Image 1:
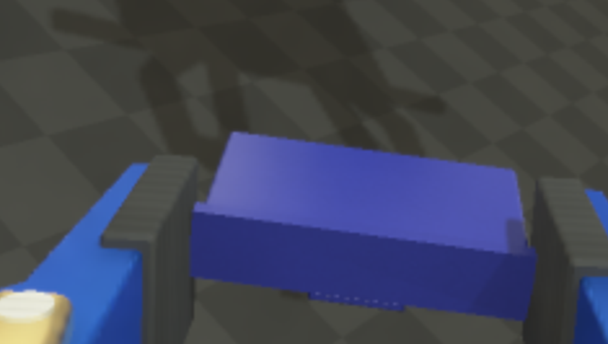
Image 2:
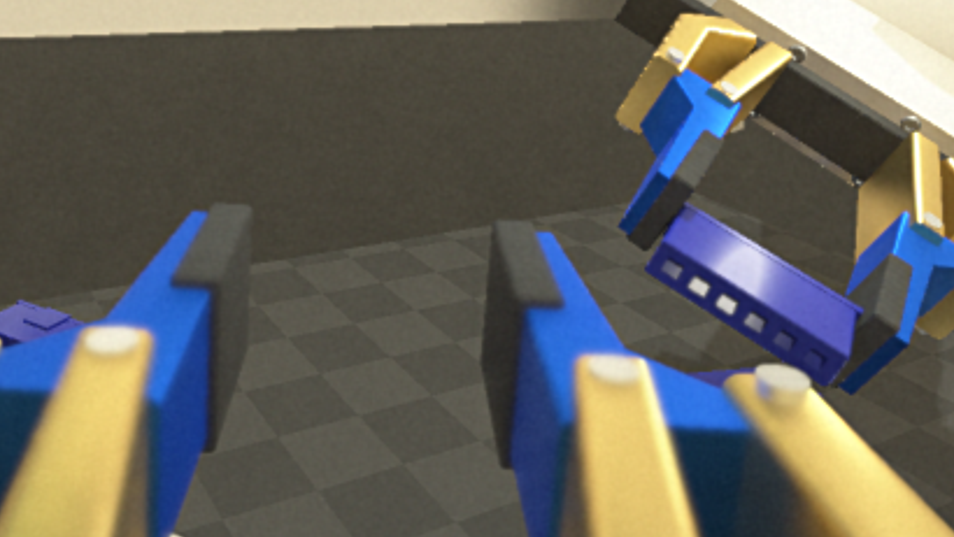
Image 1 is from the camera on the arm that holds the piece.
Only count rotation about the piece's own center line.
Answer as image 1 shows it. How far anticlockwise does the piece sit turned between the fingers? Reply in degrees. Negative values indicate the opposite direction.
-4.5

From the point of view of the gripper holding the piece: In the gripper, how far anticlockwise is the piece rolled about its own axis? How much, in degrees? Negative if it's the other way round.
-4.5
